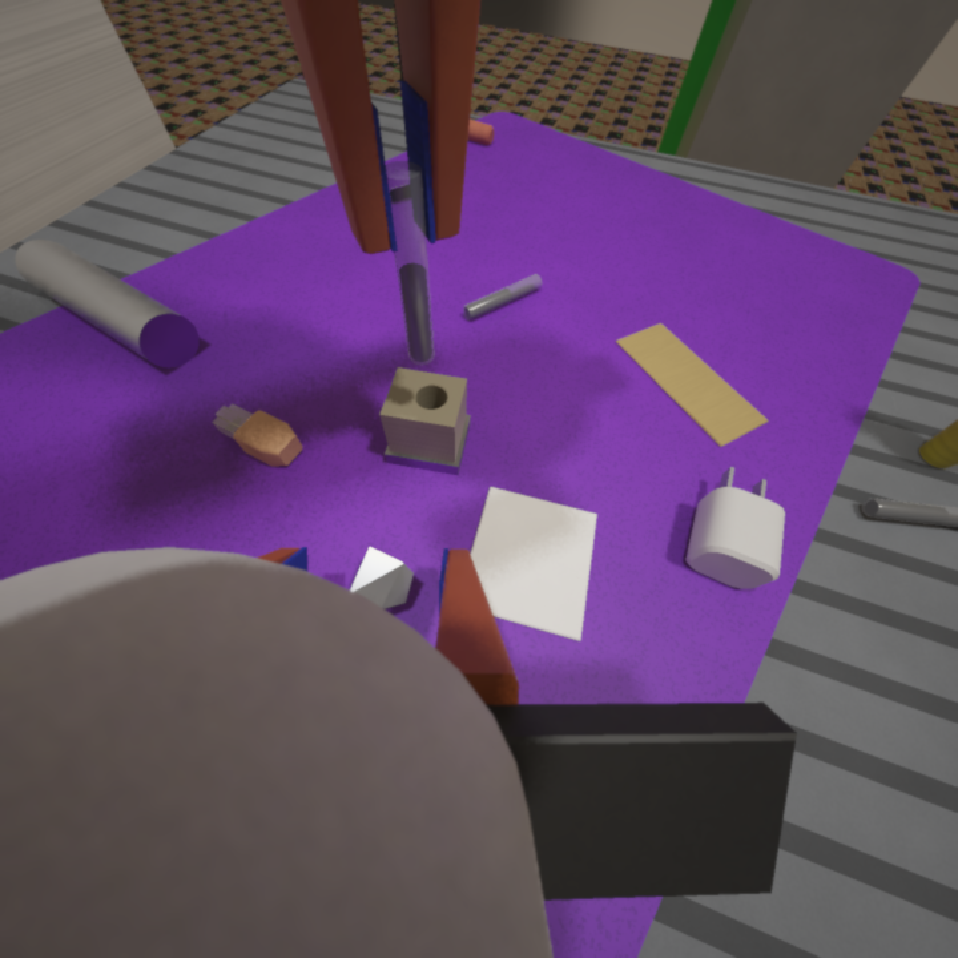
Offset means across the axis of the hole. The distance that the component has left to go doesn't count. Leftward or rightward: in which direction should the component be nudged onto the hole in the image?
Rightward

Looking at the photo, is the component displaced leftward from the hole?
Yes

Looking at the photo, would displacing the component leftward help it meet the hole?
No

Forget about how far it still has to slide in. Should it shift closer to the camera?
No
